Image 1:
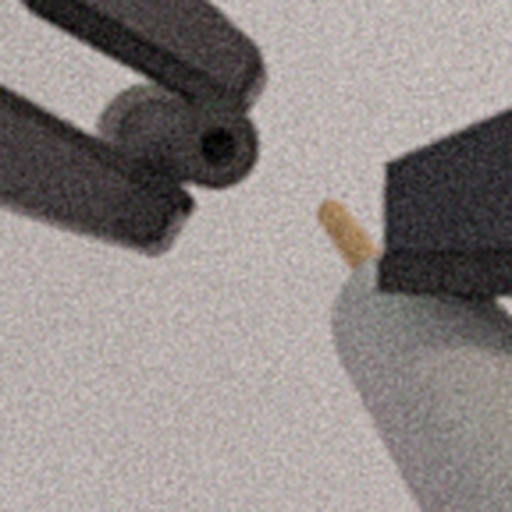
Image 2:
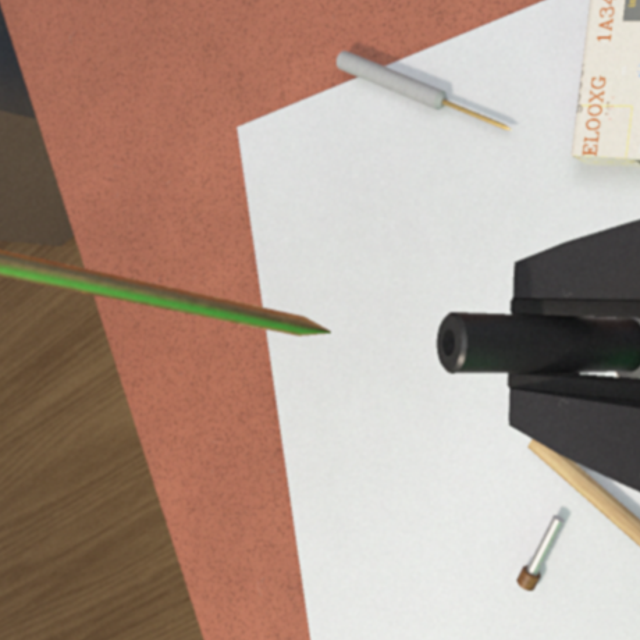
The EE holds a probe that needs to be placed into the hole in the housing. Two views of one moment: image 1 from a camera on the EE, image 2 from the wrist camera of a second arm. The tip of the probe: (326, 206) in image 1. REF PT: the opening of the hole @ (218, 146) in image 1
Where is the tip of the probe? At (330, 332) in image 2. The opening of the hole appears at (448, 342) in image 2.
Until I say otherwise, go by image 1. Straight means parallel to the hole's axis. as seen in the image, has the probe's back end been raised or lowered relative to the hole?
it's been lowered.
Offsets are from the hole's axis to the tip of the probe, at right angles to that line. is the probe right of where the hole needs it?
yes
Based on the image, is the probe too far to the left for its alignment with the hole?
No
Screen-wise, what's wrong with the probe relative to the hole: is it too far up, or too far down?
It's too far down on the screen.
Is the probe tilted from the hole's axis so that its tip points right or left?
right
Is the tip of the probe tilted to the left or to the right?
The tip is tilted to the right.
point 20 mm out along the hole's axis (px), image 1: (285, 155)
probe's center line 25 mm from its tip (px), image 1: (377, 278)
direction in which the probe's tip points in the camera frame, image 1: [-0.11, -0.20, 0.97]
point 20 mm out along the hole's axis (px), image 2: (261, 339)
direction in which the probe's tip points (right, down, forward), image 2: [0.79, 0.23, 0.57]
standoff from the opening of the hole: 10.9 mm
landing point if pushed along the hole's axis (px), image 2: (422, 334)
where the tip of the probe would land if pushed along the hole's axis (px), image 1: (287, 198)
